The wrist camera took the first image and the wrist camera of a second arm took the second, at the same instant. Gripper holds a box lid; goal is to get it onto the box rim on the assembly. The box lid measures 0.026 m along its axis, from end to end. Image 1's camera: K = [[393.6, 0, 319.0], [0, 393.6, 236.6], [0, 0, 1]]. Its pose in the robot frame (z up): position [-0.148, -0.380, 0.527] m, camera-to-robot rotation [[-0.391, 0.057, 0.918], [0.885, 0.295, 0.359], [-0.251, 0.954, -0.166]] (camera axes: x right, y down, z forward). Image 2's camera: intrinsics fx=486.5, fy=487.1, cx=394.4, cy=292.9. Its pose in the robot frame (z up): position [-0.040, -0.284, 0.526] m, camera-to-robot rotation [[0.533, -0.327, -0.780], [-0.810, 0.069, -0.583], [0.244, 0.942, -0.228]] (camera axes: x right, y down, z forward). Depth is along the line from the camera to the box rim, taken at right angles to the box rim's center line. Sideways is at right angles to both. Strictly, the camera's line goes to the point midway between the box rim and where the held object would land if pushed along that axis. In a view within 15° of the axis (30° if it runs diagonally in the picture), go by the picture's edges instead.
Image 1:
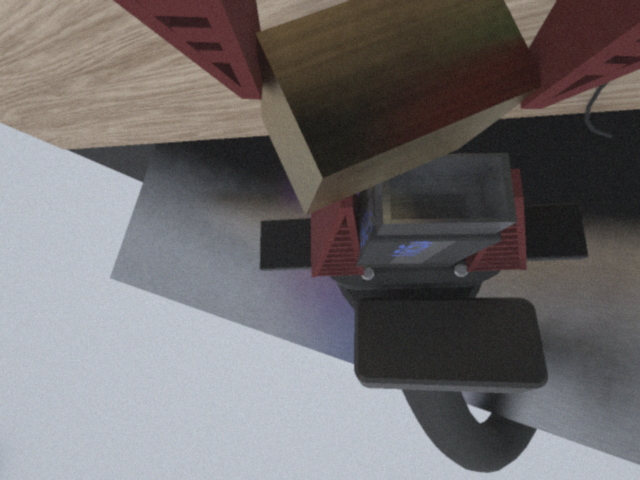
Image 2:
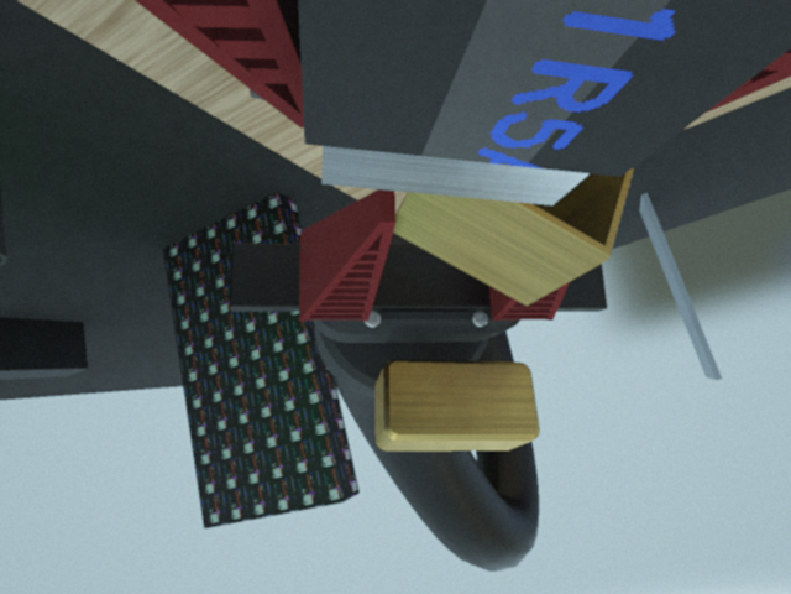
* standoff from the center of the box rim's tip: 14 mm
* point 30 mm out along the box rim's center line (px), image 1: (509, 118)
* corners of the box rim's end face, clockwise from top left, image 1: (379, 154), (508, 152), (517, 221), (383, 223)
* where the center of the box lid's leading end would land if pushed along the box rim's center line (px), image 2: (586, 113)
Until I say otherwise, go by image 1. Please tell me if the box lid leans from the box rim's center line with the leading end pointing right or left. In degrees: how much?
8.8° left
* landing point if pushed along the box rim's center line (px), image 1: (355, 164)
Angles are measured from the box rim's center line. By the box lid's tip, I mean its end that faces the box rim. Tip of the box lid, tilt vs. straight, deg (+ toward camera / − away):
-2.1°
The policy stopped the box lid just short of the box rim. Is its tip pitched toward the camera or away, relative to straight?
Its tip is pitched away from the camera.
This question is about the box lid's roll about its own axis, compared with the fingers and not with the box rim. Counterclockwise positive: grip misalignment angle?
+27.0°
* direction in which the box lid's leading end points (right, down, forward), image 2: [0.27, -0.32, -0.91]
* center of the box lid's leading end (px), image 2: (540, 162)
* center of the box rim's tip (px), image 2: (441, 135)
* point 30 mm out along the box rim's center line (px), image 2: (401, 221)
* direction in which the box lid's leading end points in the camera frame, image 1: [-0.11, 0.12, 0.99]
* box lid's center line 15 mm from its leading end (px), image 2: (498, 205)
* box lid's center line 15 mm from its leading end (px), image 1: (382, 99)
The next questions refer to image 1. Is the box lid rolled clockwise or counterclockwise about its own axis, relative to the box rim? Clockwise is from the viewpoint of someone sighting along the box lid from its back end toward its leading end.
counterclockwise
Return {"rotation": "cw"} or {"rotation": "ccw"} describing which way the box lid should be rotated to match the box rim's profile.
{"rotation": "cw"}
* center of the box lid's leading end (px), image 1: (361, 135)
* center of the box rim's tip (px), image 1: (447, 187)
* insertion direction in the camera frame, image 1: [0.00, 0.22, 0.98]
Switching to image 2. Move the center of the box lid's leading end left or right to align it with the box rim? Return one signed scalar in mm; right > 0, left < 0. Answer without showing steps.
-14
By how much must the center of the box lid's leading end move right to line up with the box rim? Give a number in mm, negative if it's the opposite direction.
-14
